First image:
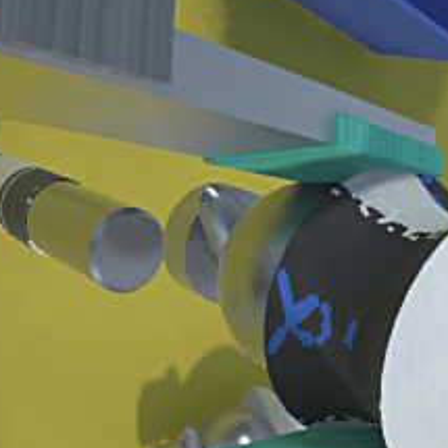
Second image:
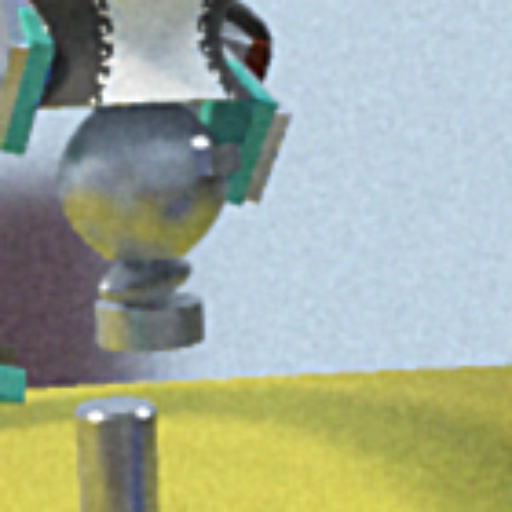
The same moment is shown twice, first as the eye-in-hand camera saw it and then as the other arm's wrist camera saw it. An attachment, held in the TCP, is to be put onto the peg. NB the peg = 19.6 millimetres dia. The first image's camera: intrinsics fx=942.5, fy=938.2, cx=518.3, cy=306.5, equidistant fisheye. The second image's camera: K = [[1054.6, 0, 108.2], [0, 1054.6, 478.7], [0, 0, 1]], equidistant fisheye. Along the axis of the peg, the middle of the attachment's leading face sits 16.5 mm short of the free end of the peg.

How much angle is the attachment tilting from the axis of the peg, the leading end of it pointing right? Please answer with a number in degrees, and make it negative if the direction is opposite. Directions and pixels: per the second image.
1
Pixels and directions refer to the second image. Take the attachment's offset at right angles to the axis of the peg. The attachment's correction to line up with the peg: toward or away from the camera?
Away
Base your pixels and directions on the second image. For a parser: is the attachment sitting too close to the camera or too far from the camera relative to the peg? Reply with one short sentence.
It is too close to the camera.
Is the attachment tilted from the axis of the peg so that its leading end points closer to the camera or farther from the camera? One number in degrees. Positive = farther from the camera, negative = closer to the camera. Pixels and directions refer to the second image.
3
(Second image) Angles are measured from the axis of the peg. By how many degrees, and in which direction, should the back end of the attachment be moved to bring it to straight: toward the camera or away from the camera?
3°, away from the camera
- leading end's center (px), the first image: (209, 237)
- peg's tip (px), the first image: (129, 251)
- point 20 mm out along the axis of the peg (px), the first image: (172, 271)
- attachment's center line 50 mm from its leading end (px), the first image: (366, 301)
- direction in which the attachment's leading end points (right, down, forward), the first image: [-0.77, -0.27, 0.57]
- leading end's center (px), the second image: (151, 340)
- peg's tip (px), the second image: (115, 405)
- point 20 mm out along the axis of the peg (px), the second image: (111, 321)
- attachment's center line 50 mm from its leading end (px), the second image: (139, 116)
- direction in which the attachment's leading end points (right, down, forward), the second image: [0.06, 0.94, 0.33]
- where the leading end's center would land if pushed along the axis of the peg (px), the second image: (153, 411)
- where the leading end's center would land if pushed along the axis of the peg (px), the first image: (173, 223)
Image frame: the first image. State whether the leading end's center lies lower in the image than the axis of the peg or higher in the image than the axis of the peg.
higher
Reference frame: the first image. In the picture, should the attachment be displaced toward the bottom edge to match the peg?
Yes
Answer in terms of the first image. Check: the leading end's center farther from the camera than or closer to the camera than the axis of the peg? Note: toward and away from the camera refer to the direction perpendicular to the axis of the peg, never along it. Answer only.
farther
